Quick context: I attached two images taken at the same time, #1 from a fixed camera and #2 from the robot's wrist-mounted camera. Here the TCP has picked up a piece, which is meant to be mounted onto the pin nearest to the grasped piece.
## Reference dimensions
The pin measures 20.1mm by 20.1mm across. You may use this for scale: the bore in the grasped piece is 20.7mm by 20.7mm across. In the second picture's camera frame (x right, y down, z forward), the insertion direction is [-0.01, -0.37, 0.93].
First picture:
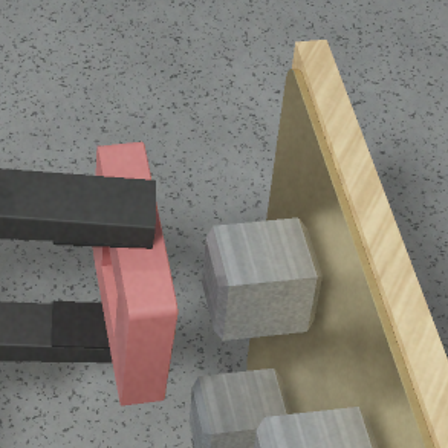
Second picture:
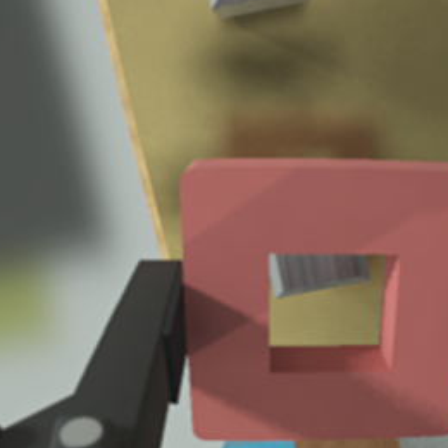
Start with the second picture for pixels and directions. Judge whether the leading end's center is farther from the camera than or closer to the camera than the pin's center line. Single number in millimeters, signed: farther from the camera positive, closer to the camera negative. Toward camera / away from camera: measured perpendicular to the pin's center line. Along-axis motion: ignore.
5.0
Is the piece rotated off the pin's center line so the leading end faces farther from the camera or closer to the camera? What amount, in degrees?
1 deg farther
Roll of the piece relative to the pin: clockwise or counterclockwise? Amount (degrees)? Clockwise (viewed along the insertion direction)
12 deg clockwise
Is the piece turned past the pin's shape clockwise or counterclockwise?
clockwise
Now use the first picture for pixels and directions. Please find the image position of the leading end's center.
[154, 274]
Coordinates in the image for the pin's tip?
[209, 284]
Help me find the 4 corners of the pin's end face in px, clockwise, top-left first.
[205, 238], [218, 286], [213, 330], [201, 282]
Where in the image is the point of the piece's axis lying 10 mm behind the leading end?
[114, 279]
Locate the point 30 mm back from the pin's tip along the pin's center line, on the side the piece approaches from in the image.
[89, 296]
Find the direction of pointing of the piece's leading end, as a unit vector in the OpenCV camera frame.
[0.99, -0.12, 0.12]
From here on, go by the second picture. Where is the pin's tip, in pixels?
[315, 246]
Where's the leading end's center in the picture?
[326, 292]
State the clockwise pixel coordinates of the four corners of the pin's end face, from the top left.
[266, 215], [348, 199], [361, 276], [282, 291]
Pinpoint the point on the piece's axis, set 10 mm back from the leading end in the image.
[332, 312]
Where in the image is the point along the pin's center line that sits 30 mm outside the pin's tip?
[331, 300]
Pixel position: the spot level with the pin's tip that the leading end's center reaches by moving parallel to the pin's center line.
[319, 269]
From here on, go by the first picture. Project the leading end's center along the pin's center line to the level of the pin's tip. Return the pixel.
[206, 269]
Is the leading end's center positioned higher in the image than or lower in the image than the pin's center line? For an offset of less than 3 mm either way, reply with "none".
higher
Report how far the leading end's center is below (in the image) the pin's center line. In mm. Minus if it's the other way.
-3.7
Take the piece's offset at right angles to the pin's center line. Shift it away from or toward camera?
Toward
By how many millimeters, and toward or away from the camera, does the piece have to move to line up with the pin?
3.4 mm toward the camera.
